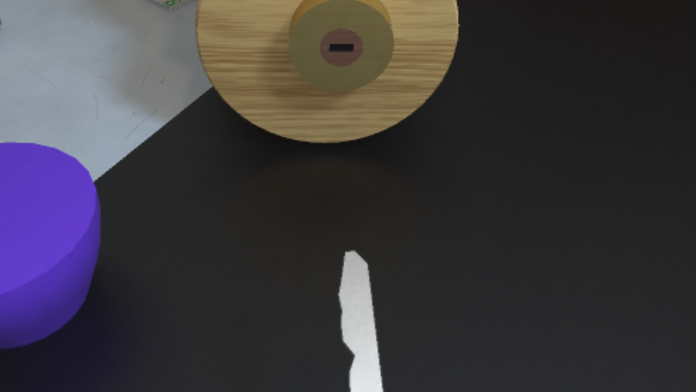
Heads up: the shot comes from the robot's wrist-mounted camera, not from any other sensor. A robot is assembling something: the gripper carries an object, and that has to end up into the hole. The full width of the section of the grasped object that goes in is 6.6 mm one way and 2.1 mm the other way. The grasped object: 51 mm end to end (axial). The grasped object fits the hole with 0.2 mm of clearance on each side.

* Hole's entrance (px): [341, 47]
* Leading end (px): [349, 253]
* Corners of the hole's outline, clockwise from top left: [329, 43], [353, 43], [353, 51], [329, 51]
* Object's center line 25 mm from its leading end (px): [362, 371]
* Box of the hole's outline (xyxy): [329, 43, 353, 51]
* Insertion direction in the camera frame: [0.00, -0.73, 0.69]
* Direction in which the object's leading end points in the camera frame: [-0.07, -0.90, 0.43]
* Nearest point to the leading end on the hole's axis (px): [353, 254]
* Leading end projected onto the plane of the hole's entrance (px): [338, 46]
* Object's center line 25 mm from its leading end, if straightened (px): [355, 356]
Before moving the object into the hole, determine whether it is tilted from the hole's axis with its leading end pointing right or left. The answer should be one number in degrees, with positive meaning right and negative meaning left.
-3
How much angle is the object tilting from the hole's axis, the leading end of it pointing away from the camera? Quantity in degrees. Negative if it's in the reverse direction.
-18
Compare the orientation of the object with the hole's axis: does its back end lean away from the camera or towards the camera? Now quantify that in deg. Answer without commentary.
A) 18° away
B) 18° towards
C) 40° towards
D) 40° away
A
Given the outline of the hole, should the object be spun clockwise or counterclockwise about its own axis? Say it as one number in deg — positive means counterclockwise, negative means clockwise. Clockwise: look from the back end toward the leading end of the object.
0
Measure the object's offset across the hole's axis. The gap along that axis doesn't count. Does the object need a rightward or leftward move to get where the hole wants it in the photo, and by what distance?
Rightward, 0.8 mm
